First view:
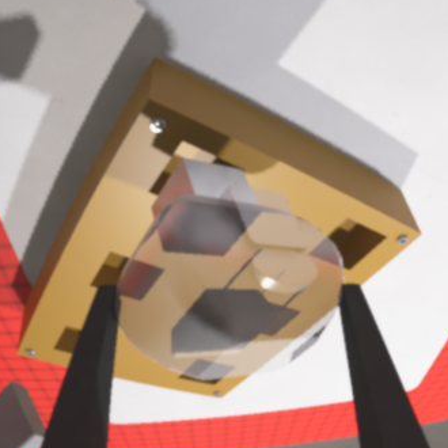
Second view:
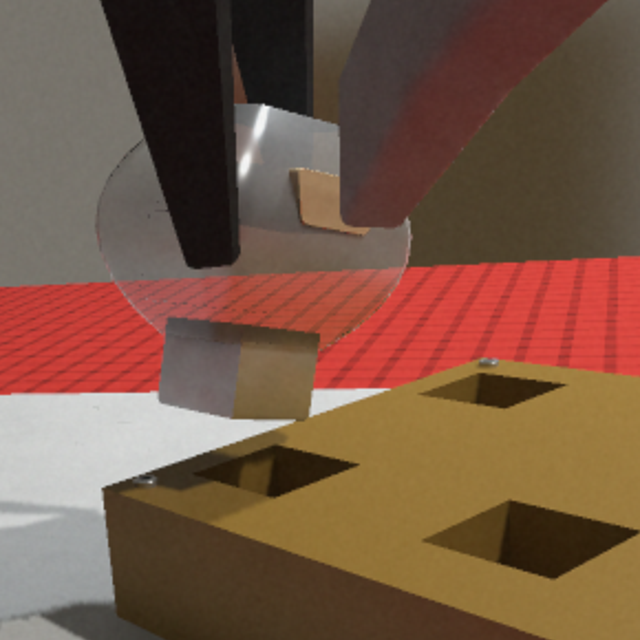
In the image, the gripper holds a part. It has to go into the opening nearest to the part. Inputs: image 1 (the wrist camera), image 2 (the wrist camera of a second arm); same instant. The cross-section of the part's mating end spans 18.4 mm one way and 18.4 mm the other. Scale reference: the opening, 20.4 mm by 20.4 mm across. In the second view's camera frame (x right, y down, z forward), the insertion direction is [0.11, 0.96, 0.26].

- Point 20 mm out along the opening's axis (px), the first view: (198, 231)
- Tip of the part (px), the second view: (232, 412)
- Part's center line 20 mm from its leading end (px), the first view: (218, 248)
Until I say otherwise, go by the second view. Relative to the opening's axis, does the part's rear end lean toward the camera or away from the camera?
Away
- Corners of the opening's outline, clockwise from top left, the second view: (190, 474), (275, 444), (361, 464), (274, 498)
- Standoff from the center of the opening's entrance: 10.2 mm
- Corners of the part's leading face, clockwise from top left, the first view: (182, 157), (239, 169), (207, 212), (152, 204)
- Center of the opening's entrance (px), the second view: (274, 469)
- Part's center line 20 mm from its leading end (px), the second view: (246, 295)
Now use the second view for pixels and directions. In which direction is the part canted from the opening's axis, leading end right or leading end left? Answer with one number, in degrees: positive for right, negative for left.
-12
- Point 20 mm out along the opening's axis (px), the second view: (266, 355)
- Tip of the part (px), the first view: (195, 186)
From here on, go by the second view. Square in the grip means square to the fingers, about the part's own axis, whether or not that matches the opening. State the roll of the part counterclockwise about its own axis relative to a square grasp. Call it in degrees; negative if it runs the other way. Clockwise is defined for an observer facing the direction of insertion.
-32
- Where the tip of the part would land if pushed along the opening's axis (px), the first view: (194, 162)
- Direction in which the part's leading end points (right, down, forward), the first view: [-0.38, -0.79, 0.48]
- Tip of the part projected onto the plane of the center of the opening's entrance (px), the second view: (236, 468)
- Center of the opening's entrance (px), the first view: (195, 180)
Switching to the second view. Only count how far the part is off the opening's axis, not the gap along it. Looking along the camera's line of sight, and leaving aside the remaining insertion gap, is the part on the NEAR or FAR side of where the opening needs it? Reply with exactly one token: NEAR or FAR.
FAR
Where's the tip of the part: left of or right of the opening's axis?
Left
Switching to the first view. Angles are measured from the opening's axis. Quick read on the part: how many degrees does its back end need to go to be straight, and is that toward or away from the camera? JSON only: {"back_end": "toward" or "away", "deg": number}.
{"back_end": "toward", "deg": 9}
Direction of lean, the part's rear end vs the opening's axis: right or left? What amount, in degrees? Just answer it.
13° right
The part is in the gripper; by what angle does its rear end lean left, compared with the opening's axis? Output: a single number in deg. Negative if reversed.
-13
